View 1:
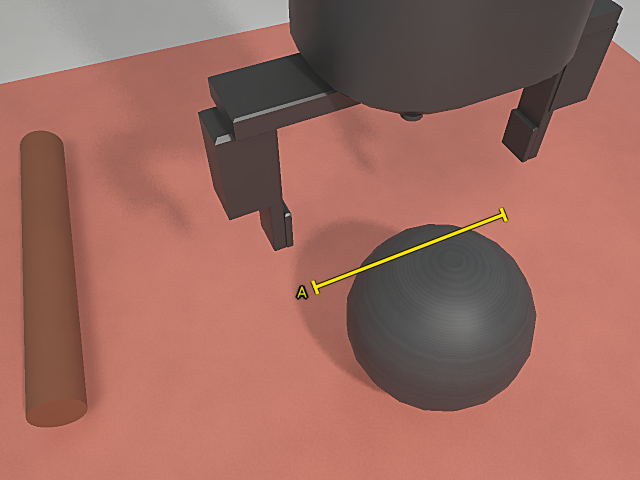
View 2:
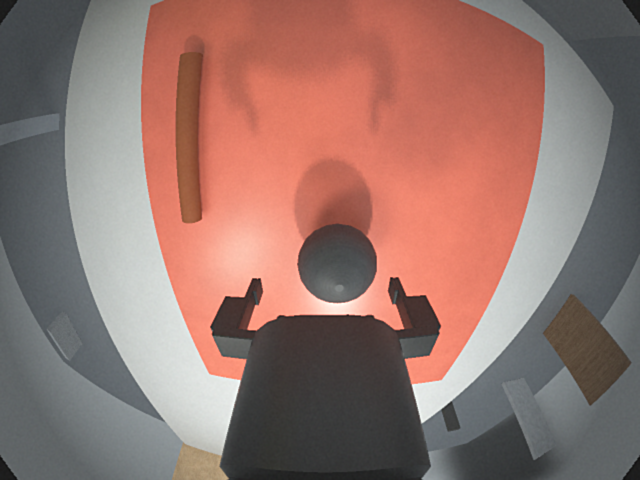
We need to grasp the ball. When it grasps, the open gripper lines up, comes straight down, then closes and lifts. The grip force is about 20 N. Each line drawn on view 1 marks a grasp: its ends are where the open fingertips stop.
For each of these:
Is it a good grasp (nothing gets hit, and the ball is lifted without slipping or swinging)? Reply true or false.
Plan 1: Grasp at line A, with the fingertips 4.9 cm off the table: false
